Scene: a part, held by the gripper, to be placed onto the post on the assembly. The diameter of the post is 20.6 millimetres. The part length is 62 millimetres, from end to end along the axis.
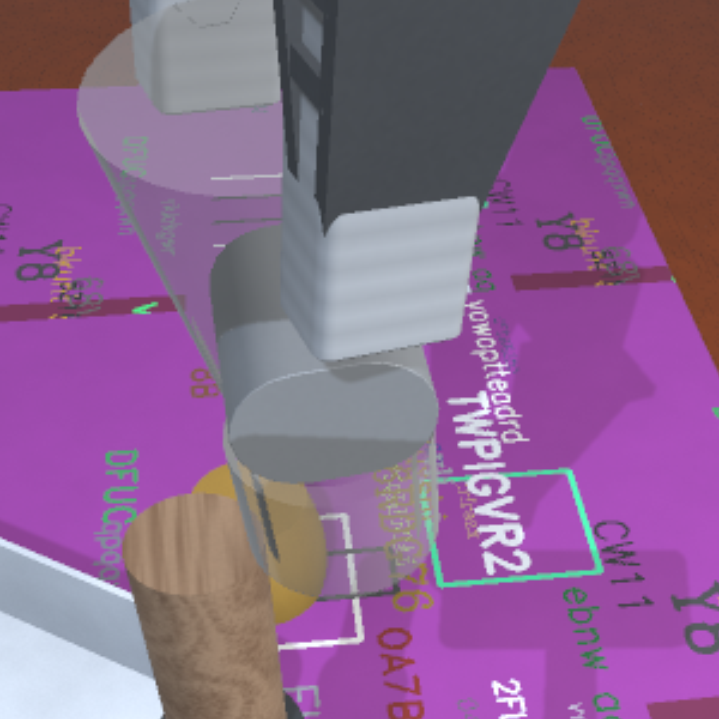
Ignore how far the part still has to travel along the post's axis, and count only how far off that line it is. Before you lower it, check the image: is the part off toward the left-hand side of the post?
No
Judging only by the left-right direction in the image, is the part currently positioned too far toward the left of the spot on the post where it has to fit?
No
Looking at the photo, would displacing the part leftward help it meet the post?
Yes
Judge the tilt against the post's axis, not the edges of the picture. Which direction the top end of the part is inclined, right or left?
It is inclined to the left.
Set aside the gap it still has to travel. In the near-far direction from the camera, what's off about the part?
It's too near the camera.
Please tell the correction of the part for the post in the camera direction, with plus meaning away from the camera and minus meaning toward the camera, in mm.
+11 mm
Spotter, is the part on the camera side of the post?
Yes
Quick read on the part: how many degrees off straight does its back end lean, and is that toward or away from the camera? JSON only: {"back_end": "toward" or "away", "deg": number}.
{"back_end": "toward", "deg": 4}
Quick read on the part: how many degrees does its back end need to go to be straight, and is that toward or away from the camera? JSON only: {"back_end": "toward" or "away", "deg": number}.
{"back_end": "away", "deg": 4}
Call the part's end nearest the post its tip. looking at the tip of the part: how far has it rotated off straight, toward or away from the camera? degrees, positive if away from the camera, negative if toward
+4°
